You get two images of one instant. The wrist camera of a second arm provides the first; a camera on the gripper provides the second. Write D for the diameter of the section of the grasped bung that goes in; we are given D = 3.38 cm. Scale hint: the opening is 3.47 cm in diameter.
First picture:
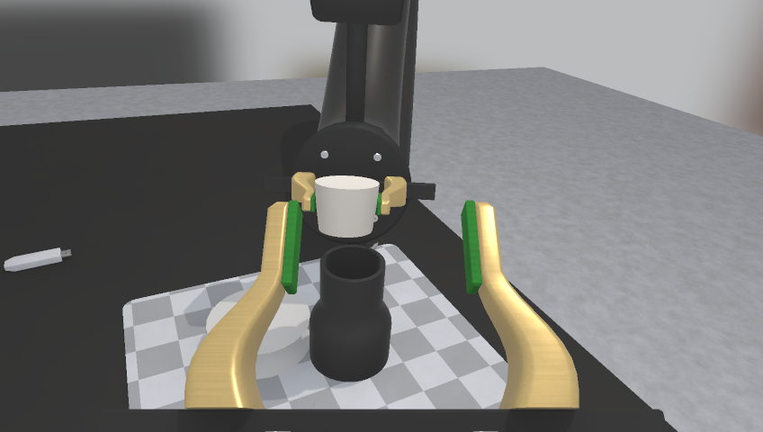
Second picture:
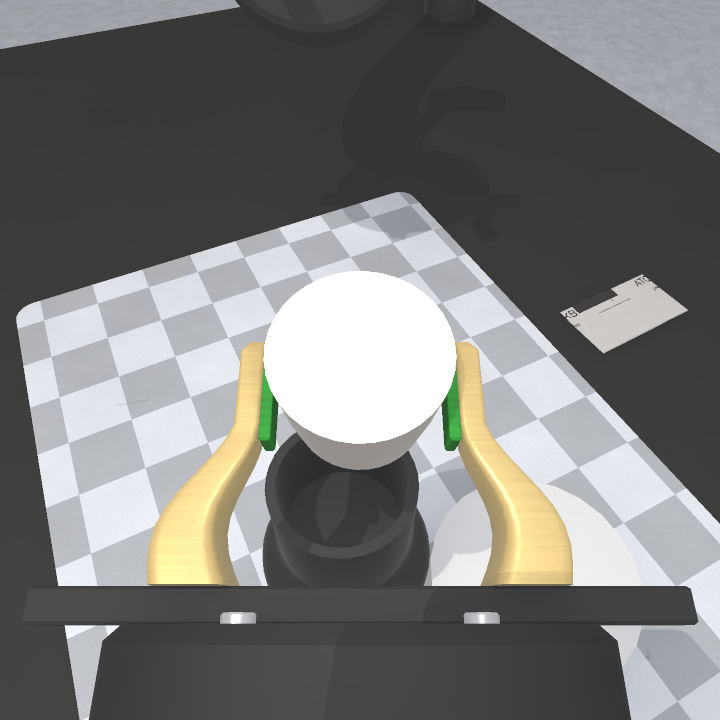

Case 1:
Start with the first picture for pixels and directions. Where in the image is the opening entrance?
(353, 262)

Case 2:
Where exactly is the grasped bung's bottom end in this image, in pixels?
(345, 229)

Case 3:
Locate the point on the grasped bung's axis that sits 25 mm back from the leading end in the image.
(347, 186)

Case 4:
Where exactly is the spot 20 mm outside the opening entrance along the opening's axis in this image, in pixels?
(354, 234)

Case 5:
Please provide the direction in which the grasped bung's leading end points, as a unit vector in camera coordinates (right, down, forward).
[-0.05, 0.96, 0.28]

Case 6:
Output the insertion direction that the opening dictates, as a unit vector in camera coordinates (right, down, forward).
[-0.06, 0.87, 0.49]

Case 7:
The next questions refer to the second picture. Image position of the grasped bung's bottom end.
(359, 404)

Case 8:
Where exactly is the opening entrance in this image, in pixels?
(342, 481)

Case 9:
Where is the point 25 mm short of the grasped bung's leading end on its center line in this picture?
(359, 356)

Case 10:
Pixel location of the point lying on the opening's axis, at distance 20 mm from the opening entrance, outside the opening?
(339, 442)

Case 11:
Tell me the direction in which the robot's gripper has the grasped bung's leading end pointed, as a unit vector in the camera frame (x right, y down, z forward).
[0.00, 0.44, 0.90]

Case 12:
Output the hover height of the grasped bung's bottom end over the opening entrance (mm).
26.8 mm

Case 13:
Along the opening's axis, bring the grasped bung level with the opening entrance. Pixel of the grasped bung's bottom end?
(360, 461)

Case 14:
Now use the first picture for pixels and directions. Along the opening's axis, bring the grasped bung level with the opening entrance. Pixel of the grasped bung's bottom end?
(344, 267)

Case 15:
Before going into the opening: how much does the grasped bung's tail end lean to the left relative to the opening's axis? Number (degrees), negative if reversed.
0

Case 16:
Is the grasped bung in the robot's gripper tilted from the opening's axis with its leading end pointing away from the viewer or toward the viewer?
Toward

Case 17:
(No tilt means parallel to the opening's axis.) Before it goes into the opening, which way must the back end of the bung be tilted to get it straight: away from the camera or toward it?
The back end must be tilted 13° toward the camera.

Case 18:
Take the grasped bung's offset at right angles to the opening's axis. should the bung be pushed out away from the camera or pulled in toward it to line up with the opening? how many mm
pushed out away from the camera, 5.7 mm

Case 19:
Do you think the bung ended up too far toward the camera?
Yes

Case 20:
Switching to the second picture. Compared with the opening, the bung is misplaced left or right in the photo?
Right

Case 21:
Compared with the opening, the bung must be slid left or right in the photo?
Left
